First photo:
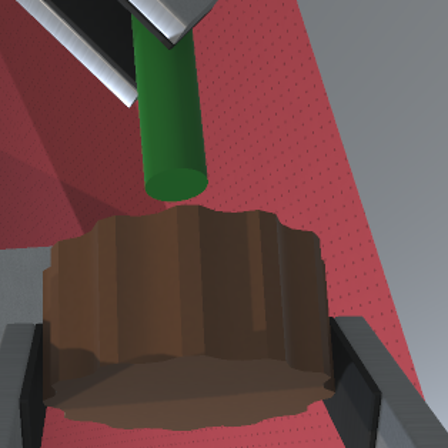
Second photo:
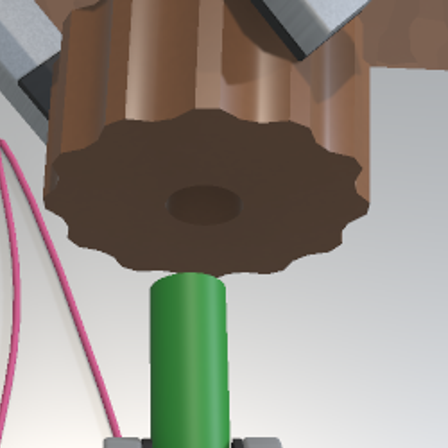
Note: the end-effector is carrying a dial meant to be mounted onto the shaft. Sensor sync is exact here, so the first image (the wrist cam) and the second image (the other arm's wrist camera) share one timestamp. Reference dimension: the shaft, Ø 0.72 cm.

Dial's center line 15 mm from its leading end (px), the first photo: (187, 398)
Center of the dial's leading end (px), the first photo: (182, 269)
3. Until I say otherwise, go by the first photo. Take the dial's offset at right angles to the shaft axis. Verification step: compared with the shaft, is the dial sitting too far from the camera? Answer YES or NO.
YES
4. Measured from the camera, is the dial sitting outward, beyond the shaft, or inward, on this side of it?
Outward
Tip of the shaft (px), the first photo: (176, 185)
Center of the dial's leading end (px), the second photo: (204, 206)
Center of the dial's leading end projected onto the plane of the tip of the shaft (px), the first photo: (175, 194)
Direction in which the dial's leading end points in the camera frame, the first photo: [-0.02, -0.97, 0.24]
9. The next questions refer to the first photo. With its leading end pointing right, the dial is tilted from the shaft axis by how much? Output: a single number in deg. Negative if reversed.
2.7
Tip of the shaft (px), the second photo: (187, 290)
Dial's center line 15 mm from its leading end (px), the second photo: (209, 71)
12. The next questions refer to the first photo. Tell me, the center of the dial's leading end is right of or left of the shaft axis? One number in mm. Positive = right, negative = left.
-0.2
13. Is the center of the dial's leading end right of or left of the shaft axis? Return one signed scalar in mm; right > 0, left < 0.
-0.2
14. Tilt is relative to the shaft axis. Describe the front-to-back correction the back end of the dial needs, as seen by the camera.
Leaning toward the camera
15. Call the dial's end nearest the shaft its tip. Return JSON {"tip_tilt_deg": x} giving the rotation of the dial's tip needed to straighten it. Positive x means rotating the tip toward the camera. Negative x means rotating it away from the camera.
{"tip_tilt_deg": -2.2}
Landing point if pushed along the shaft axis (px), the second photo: (206, 295)
